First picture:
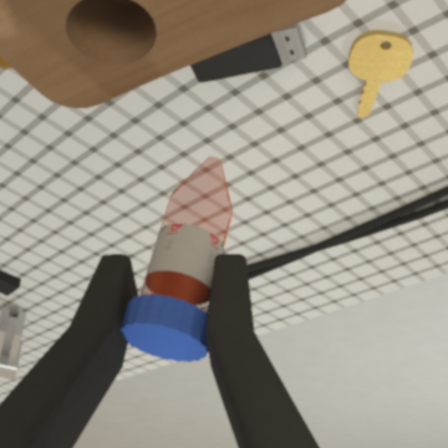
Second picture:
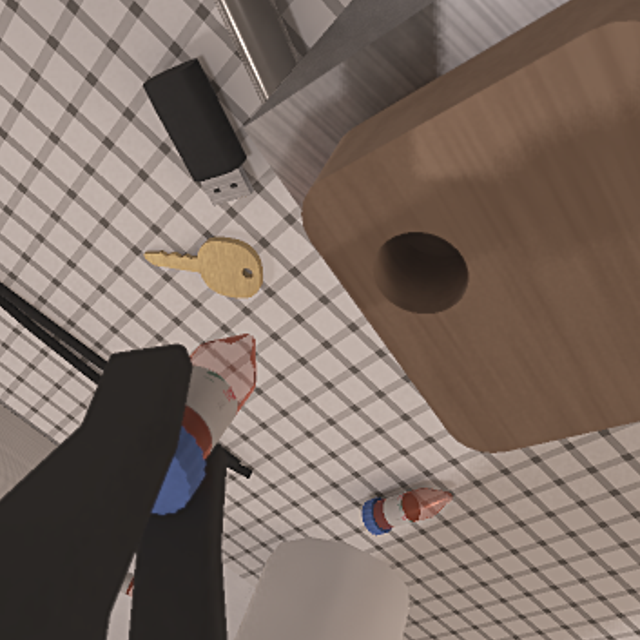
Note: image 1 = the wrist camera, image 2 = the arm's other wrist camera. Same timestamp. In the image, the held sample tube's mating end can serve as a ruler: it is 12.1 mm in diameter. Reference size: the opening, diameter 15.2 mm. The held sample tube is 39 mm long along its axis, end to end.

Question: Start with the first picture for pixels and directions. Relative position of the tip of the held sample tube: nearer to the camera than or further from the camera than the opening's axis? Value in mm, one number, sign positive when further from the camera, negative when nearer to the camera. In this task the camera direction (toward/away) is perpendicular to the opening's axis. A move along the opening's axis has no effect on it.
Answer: 27.9

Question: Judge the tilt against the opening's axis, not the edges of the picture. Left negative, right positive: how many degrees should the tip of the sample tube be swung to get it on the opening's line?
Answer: -8.9°

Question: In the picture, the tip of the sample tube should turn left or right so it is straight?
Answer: left

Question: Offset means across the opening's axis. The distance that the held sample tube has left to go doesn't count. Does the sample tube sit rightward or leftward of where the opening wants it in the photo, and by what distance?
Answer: Rightward, 22.1 mm

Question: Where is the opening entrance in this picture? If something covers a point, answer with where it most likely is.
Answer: [110, 30]

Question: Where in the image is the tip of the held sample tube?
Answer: [214, 161]

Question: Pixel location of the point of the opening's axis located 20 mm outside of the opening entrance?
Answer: [85, 120]

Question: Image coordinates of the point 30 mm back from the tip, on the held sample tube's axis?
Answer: [176, 296]

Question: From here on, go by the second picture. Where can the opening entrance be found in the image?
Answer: [419, 274]

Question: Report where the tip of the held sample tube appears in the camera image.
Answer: [248, 340]

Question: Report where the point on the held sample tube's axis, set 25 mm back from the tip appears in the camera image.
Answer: [186, 418]

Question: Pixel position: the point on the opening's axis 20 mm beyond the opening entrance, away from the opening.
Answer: [390, 355]

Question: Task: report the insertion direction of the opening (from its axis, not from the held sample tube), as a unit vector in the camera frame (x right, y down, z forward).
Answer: [0.30, -0.68, 0.67]

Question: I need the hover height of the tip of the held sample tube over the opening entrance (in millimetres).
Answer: 1.4 mm

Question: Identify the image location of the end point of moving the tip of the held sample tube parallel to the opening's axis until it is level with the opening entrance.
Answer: [251, 335]

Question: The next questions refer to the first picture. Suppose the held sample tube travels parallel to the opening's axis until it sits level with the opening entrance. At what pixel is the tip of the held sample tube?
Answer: [214, 155]
